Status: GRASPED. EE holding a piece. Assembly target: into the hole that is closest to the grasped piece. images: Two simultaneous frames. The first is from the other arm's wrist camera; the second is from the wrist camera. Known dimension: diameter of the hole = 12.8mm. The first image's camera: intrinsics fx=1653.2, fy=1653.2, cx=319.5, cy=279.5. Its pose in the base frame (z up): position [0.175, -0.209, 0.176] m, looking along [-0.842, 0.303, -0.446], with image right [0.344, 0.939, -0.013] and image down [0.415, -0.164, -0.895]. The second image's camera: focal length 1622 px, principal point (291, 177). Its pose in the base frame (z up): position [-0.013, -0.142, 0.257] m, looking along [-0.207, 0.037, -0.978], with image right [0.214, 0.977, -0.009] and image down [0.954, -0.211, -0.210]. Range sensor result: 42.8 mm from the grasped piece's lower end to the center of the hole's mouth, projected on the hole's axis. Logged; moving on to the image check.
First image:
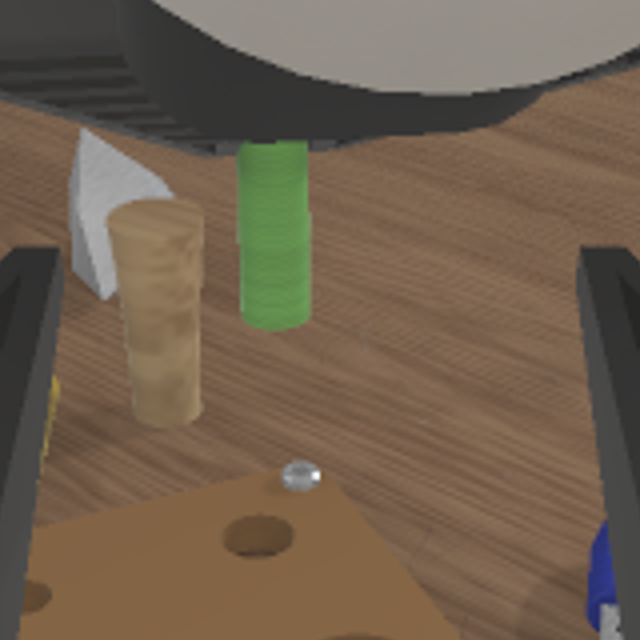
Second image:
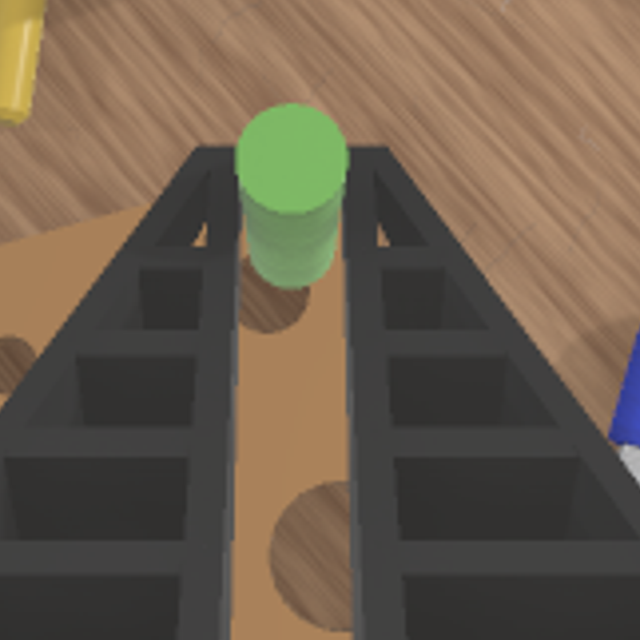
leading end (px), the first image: (275, 314)
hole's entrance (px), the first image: (257, 536)
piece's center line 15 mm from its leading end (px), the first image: (273, 228)
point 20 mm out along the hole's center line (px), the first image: (254, 436)
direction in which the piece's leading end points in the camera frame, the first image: [0.00, 0.90, 0.44]
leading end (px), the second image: (291, 245)
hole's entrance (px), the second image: (267, 291)
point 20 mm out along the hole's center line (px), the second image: (264, 271)
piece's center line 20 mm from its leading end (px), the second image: (291, 215)
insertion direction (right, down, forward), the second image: [0.01, 0.21, 0.98]
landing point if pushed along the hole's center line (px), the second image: (294, 293)
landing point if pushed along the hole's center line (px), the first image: (281, 534)

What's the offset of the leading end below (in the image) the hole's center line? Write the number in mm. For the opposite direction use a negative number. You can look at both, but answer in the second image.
0.2
